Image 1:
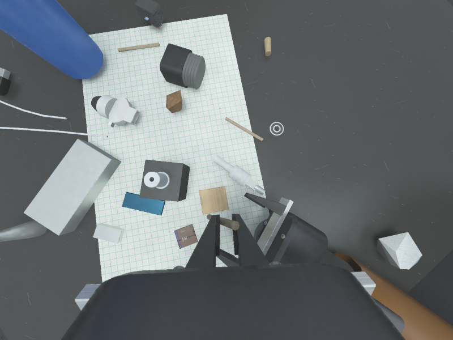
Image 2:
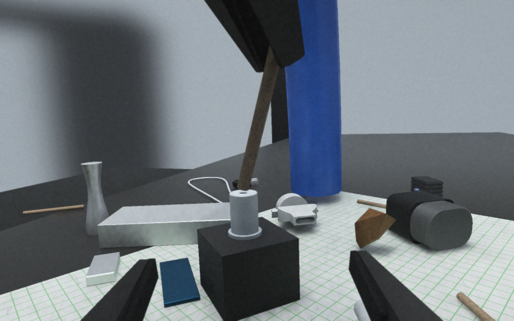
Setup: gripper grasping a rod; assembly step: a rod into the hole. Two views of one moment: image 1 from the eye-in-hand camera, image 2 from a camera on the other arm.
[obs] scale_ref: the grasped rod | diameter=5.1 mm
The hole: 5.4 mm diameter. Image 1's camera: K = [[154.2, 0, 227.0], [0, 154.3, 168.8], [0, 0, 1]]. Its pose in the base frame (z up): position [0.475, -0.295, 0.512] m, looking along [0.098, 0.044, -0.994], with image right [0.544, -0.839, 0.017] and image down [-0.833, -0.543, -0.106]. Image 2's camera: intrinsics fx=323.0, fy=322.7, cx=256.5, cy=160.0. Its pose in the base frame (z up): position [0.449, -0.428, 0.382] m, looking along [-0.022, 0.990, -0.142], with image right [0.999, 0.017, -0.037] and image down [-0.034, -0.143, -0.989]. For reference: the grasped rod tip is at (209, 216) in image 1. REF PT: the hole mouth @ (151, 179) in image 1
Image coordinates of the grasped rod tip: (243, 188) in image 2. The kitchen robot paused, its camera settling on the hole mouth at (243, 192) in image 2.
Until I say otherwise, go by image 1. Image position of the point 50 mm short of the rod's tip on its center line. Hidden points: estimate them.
(224, 221)
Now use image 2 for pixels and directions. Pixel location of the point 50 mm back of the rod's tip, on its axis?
(272, 63)
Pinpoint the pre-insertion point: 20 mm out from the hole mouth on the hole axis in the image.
(242, 162)
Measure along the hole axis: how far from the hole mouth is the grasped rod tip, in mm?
21 mm
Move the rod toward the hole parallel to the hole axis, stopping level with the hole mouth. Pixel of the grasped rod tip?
(245, 238)
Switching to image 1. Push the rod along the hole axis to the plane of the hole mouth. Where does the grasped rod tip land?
(210, 213)
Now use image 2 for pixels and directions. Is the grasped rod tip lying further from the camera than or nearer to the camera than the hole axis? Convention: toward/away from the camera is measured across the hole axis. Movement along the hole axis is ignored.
nearer
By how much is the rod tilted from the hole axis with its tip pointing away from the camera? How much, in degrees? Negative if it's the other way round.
12.7
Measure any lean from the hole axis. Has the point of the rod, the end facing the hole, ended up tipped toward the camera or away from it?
Away from it
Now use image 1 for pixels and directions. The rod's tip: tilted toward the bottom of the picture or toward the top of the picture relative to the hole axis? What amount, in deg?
down, 2.3 deg
